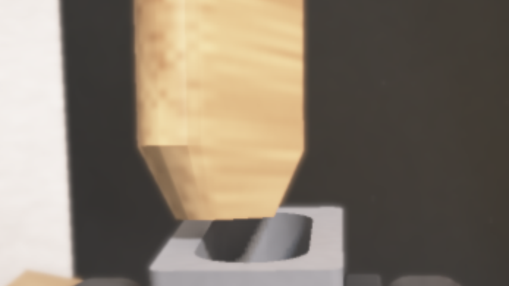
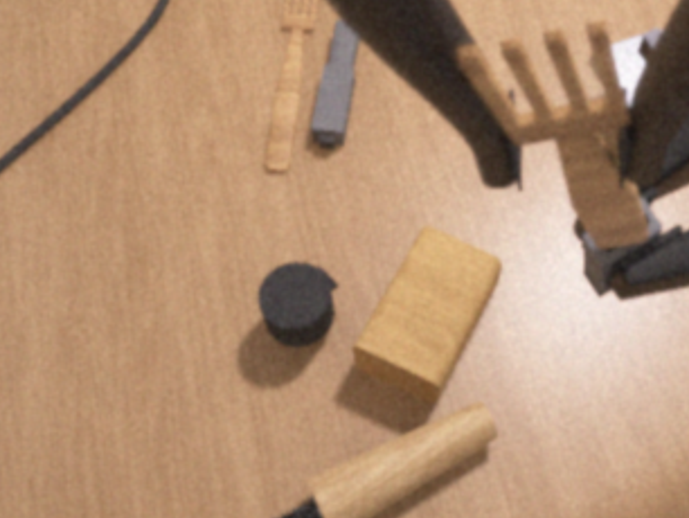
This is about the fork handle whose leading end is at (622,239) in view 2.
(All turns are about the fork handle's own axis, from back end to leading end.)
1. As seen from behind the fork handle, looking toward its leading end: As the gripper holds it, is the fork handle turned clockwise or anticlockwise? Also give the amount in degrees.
anticlockwise, 7°

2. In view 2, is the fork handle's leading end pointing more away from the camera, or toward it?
away

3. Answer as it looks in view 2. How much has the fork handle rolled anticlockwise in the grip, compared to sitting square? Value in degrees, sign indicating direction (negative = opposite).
7

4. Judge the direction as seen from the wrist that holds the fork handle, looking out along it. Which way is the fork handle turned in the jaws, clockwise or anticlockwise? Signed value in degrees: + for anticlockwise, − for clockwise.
7

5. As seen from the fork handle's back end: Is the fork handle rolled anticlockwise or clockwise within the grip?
anticlockwise
